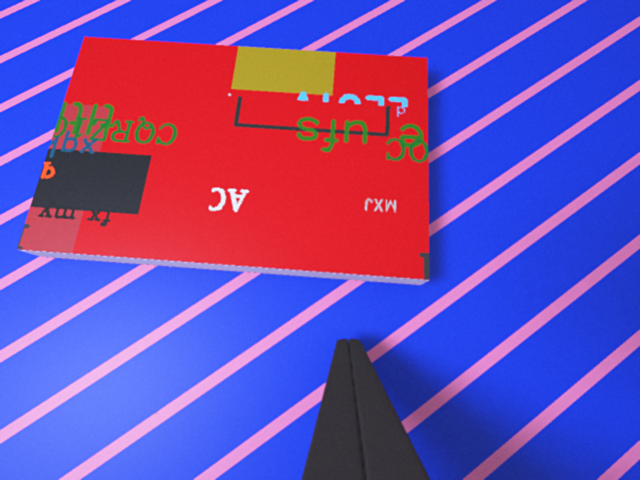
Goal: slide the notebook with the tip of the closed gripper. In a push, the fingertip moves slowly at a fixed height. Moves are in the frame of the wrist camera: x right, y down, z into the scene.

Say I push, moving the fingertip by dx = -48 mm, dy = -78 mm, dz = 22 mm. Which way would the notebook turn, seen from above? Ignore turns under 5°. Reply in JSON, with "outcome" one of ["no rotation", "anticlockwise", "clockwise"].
{"outcome": "no rotation"}

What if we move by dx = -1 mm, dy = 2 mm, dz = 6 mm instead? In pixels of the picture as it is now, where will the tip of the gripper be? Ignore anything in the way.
(343, 345)

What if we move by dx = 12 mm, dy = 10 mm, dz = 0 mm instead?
(381, 374)

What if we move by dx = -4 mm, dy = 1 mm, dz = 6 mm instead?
(335, 342)
